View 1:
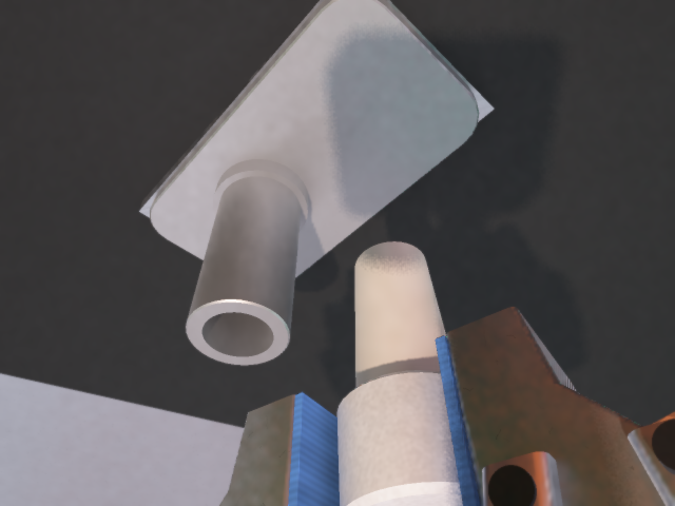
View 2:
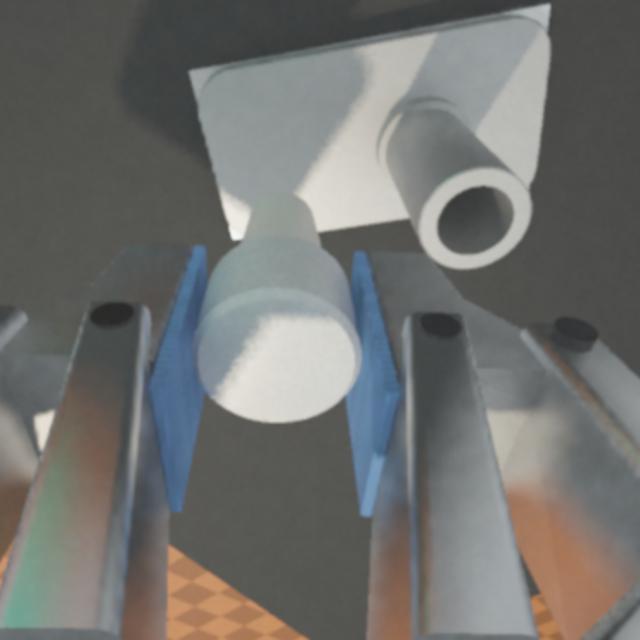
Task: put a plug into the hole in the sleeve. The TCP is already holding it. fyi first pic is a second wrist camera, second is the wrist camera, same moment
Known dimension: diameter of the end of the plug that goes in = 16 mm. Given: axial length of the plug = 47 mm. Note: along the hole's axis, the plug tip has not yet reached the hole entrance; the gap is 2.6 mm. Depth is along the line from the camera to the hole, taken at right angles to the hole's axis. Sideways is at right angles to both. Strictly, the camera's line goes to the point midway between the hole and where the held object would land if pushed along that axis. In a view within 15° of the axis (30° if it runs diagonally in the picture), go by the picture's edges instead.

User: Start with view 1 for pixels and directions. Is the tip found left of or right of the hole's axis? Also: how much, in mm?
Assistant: right, 31.1 mm
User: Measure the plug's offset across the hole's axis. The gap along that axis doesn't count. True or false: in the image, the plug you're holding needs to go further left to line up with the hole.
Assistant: True
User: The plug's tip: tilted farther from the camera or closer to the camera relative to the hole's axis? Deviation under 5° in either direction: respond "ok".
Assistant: ok
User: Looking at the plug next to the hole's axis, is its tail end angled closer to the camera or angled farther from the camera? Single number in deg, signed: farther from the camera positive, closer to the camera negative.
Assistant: +2.1
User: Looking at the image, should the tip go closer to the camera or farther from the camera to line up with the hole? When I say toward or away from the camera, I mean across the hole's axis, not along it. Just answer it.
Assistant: farther
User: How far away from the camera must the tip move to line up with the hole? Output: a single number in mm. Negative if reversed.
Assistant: +27.2
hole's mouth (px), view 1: (238, 335)
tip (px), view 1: (390, 267)
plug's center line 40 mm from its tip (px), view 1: (418, 474)
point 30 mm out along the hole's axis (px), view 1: (215, 462)
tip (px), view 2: (281, 224)
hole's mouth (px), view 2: (475, 221)
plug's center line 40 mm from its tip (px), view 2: (277, 336)
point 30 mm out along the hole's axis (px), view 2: (529, 301)
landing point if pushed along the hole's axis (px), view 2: (281, 218)
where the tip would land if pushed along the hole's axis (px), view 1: (389, 258)
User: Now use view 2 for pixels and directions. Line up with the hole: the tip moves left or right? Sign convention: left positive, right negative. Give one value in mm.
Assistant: -38.0
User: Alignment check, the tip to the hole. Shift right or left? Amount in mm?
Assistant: right, 38.0 mm
